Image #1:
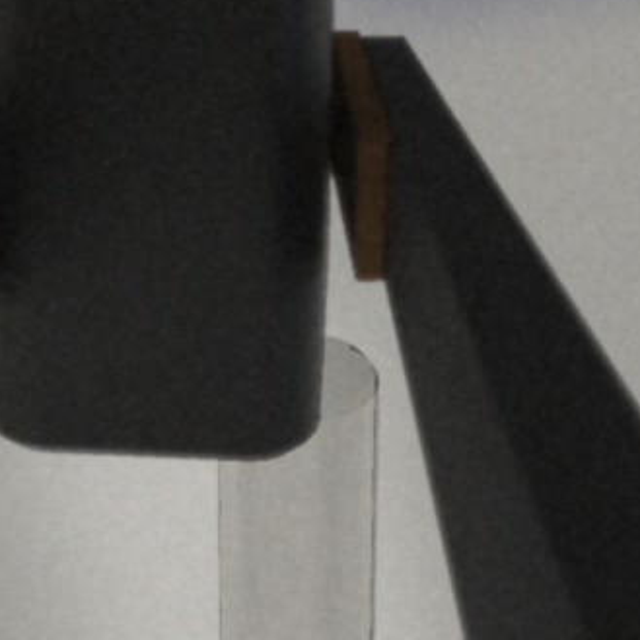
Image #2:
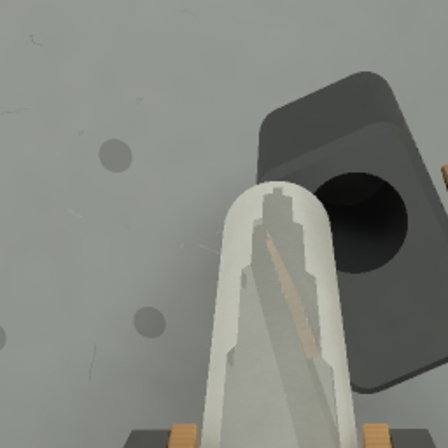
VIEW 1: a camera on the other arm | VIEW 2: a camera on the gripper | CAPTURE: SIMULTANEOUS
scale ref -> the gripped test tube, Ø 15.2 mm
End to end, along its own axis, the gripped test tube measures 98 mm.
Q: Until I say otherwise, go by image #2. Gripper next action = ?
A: Move the gripped test tube 12 mm right and 2 mm down in the image. Then push it straight in.
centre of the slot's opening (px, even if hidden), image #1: x=183, y=288
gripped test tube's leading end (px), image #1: x=297, y=368
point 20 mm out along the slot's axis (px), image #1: x=184, y=483
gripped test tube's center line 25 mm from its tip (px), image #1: x=296, y=599
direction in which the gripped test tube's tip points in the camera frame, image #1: [-0.01, -0.96, -0.28]
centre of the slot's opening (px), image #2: x=355, y=223
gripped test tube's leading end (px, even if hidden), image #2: x=277, y=230
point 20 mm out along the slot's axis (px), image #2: x=362, y=258
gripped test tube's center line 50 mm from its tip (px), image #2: x=278, y=353
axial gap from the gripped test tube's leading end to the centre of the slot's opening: 12 mm
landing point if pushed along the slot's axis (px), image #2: x=277, y=212
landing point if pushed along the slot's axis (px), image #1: x=299, y=257
